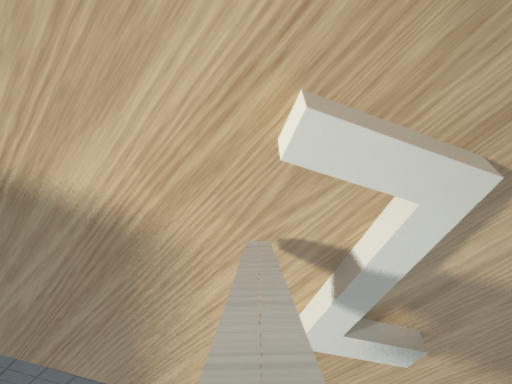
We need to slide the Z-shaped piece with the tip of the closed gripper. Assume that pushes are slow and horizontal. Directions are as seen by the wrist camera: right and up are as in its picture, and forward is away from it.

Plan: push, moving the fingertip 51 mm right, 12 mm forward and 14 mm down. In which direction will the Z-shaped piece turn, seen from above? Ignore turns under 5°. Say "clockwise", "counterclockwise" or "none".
none

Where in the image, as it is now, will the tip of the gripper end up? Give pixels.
[385, 275]
